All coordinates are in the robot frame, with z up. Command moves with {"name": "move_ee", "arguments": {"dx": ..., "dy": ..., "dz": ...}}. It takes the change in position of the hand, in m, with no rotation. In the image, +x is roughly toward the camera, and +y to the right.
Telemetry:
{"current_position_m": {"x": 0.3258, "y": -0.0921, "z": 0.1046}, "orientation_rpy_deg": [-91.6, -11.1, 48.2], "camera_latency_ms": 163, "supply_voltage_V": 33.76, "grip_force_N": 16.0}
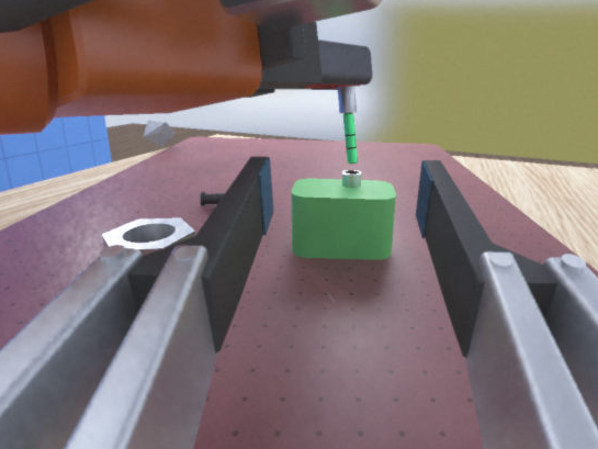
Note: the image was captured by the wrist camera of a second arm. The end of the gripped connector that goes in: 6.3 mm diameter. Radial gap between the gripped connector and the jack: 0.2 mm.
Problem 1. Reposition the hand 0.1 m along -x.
{"name": "move_ee", "arguments": {"dx": -0.1000, "dy": 0.0000, "dz": 0.0000}}

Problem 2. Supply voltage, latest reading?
33.76 V
